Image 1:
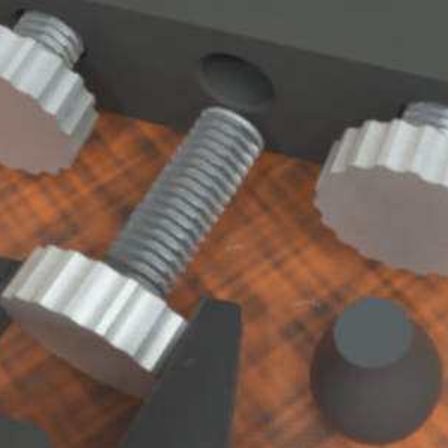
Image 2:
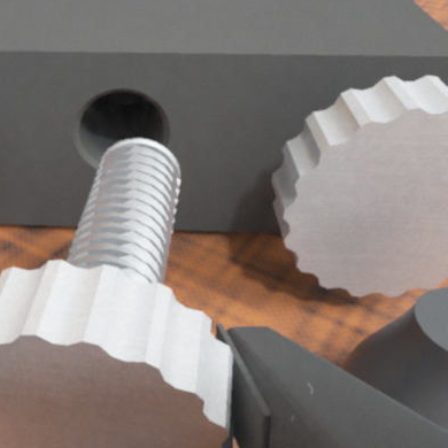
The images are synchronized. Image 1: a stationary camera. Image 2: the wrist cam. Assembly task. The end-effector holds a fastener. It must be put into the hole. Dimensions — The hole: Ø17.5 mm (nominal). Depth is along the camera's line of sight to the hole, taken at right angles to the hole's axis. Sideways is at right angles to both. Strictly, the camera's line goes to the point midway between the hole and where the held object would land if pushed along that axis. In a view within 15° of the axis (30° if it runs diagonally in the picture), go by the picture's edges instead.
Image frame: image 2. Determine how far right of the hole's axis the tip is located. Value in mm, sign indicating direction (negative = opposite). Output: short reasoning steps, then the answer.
Tip at (140, 171), hole at (121, 134)
Gap along the axis ≈ 11.0 mm
Pushed straight in, it lands at (139, 143)
Its miss has a component of 18.6 px right
Scale that way ≈ 4.89 px/mm
Offset = 18.6 / 4.89 = 3.8 mm
Answer: 3.8

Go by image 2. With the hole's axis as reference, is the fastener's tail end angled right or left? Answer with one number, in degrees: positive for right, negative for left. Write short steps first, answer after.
Tip at (140, 171)
50 mm back along its center line: (85, 386)
If it were straight, that would be at (141, 377)
The difference has a component of 56.3 px left
At about 7.69 px/mm, that's 56.3 / 7.69 = 7.3 mm
Its tail end leans asin(7.3 / 50) = 8° that way, so its tip points right
Answer: -8
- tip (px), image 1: (233, 129)
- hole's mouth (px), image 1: (235, 83)
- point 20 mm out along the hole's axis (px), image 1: (200, 150)
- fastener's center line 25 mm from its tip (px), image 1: (173, 218)
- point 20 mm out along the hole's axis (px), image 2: (119, 187)
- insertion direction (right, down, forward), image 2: [0.08, -0.62, 0.78]
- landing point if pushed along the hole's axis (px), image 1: (252, 93)
